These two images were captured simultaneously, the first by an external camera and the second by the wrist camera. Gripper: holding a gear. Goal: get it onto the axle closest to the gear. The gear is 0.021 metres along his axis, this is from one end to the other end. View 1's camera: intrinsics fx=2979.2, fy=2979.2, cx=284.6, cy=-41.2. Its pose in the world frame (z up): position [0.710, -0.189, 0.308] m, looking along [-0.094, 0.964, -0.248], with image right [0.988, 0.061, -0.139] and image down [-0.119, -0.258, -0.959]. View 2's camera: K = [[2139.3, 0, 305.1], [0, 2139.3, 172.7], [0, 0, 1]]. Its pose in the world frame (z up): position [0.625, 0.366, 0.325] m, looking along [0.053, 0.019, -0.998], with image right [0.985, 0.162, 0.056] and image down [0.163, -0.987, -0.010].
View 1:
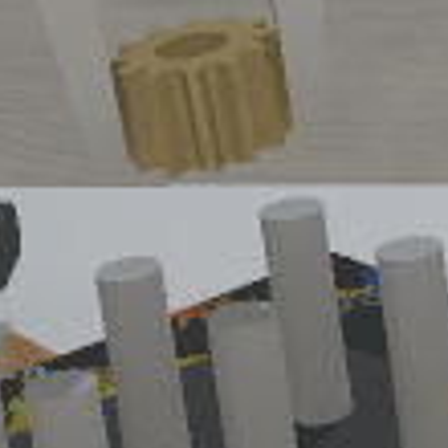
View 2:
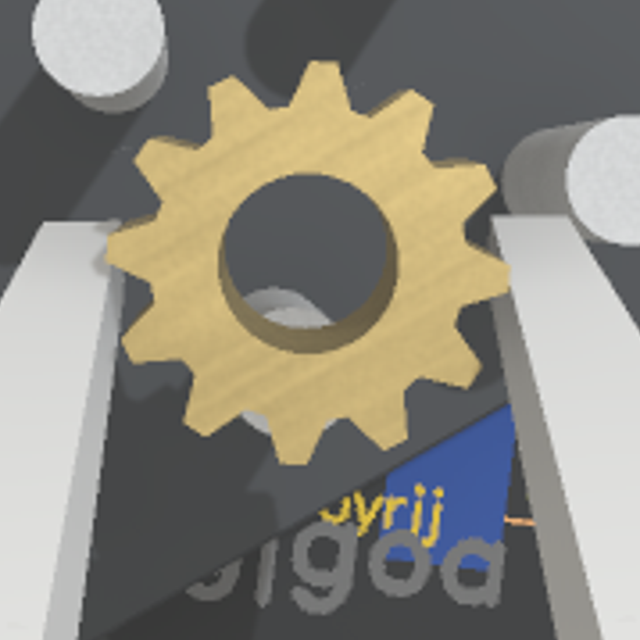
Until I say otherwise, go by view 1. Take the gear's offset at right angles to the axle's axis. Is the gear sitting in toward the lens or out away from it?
out

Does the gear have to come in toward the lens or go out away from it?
in

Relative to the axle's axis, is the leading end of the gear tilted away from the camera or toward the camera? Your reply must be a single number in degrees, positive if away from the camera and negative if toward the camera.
2.4

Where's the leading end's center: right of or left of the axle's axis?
left

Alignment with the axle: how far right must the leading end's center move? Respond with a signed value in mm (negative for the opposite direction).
0.7
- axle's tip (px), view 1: (241, 313)
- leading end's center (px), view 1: (211, 143)
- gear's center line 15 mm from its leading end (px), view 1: (196, 72)
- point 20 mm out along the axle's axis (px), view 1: (226, 217)
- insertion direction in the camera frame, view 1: [0.14, 0.96, 0.25]
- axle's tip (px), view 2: (292, 373)
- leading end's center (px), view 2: (305, 247)
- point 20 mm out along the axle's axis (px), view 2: (302, 390)
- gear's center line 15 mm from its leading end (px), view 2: (307, 258)
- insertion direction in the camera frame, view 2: [-0.06, 0.01, 1.00]
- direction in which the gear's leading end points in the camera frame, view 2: [-0.01, -0.03, 1.00]
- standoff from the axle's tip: 30.7 mm
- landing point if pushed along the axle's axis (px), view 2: (289, 239)
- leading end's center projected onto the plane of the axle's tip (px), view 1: (233, 289)

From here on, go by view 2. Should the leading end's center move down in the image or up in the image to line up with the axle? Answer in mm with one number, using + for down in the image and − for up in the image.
14.0

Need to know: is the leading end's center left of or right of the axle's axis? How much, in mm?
left, 0.3 mm

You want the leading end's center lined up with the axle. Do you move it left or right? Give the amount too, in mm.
right, 0.3 mm
